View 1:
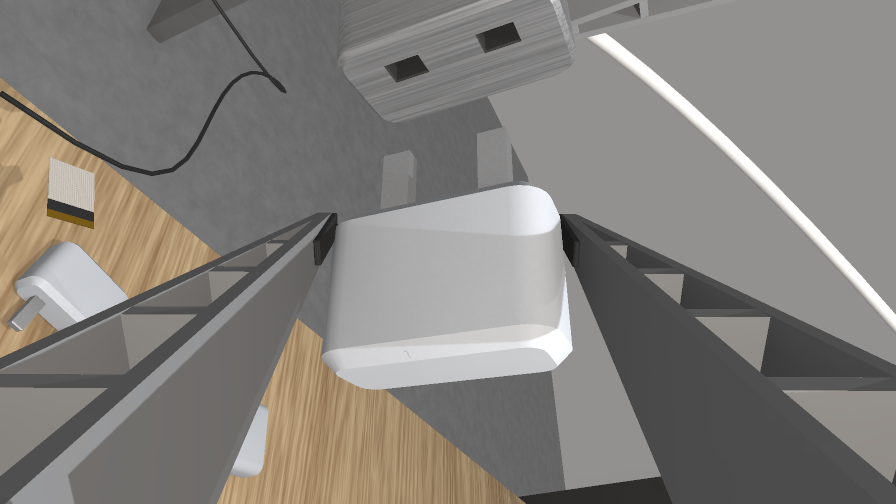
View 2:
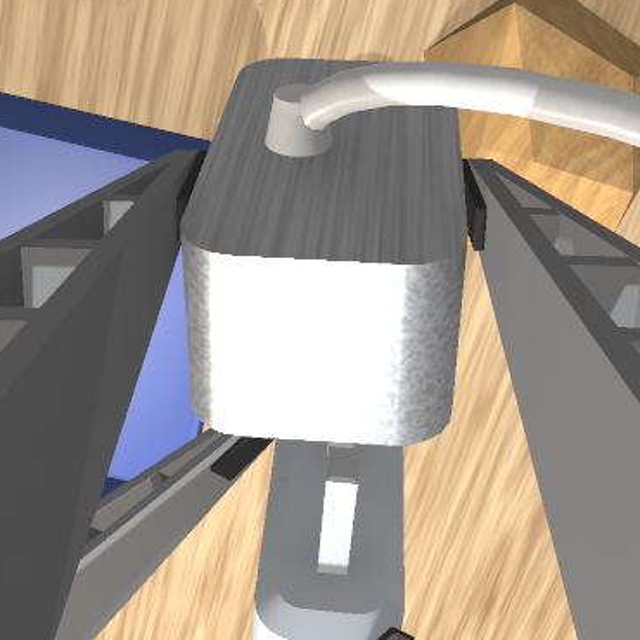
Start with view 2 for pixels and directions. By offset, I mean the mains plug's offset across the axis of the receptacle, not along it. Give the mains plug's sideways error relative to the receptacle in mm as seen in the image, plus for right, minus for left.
+7 mm

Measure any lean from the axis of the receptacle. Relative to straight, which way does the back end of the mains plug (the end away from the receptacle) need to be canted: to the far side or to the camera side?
Camera side

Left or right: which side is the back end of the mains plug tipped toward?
Left

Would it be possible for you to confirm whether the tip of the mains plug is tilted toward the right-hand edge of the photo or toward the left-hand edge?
It is tilted toward the right-hand edge.

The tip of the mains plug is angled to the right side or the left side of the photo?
It is angled to the right side.

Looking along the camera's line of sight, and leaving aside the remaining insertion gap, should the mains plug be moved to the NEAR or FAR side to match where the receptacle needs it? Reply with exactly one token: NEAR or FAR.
NEAR
